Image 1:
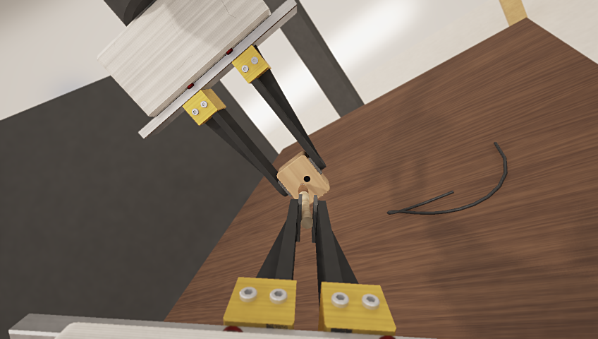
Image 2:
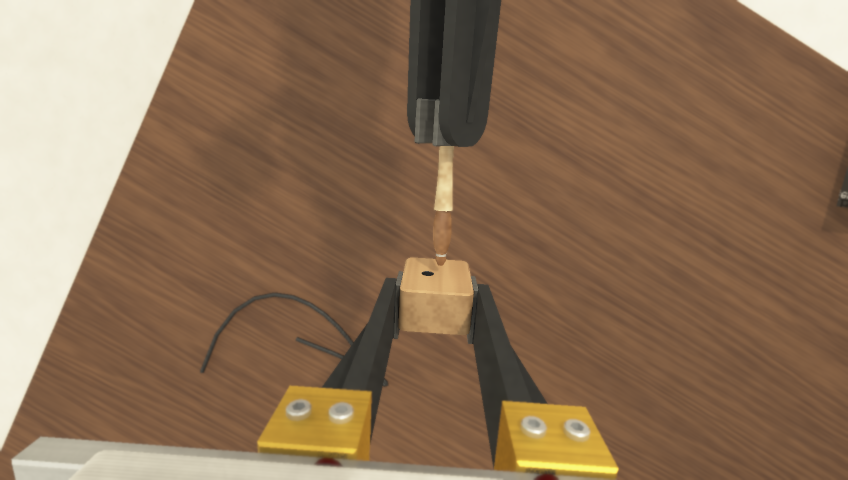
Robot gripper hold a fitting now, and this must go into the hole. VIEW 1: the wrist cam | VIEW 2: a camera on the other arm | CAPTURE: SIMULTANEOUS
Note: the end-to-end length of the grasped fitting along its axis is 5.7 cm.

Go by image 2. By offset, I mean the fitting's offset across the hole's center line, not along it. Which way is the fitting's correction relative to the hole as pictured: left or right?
Left
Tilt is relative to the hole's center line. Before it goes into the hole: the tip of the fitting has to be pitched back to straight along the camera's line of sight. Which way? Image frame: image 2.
Away from the lens
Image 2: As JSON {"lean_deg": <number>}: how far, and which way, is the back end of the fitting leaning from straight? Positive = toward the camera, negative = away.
{"lean_deg": -4}
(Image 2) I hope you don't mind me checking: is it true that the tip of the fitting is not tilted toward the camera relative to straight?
No
